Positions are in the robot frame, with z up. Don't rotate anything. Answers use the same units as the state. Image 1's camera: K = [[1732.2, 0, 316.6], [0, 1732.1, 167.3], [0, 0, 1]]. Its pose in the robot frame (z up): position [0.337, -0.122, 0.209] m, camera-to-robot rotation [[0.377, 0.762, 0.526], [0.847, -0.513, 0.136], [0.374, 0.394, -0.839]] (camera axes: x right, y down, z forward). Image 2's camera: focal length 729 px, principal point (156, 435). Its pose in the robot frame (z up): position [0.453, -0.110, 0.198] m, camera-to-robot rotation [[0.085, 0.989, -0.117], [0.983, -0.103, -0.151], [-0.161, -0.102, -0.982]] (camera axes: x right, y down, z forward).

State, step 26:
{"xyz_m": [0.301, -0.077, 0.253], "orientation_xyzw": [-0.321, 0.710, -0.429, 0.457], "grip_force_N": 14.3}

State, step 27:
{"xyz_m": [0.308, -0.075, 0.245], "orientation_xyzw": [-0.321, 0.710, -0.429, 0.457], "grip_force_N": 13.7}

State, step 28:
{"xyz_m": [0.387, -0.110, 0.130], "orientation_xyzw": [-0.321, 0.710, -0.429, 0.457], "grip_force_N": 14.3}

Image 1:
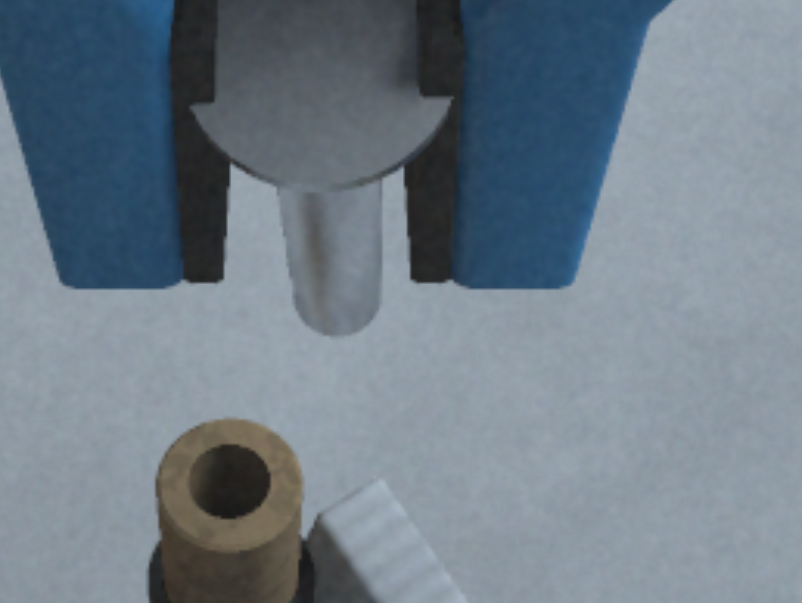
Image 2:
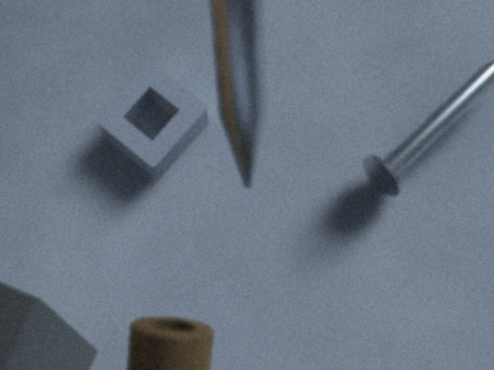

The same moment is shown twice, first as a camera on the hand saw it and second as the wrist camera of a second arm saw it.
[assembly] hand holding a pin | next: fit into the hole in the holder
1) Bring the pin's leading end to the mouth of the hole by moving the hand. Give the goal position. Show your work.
Now at [0.387, -0.110, 0.130]
Move by [0.014, -0.012, -0.009]
x: 0.387 + 0.014 = 0.401
y: -0.110 - 0.012 = -0.122
z: 0.130 - 0.009 = 0.121
Answer: [0.401, -0.122, 0.121]
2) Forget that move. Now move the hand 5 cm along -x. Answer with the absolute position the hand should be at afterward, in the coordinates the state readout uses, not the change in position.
[0.337, -0.110, 0.130]
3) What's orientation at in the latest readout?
[-0.321, 0.710, -0.429, 0.457]
